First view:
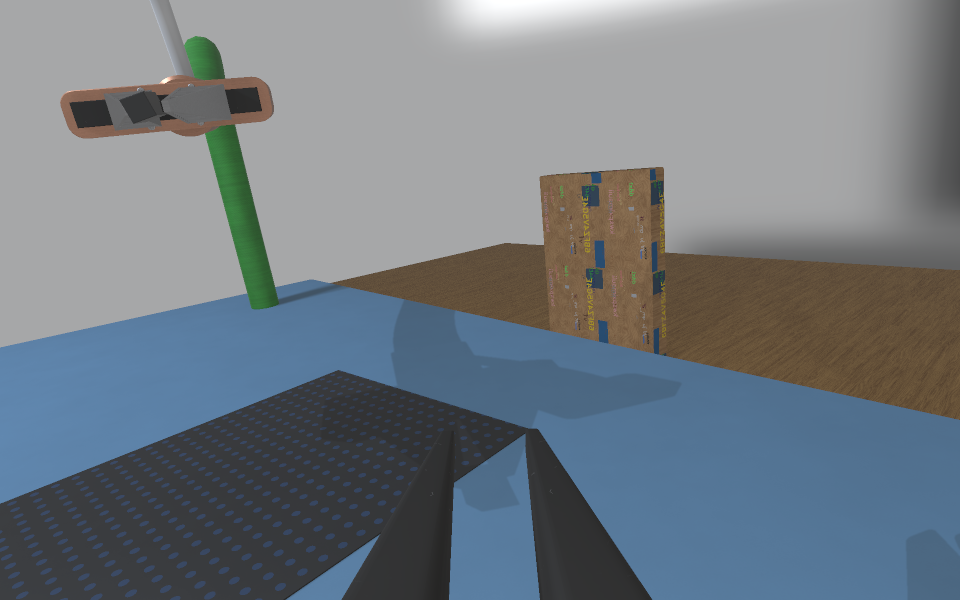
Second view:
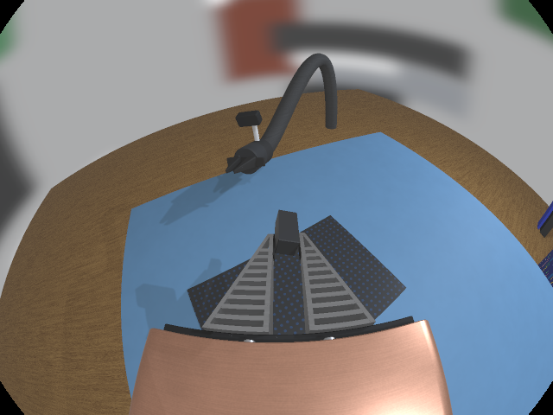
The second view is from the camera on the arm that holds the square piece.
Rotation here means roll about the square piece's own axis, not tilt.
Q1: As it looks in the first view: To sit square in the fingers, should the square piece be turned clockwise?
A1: yes
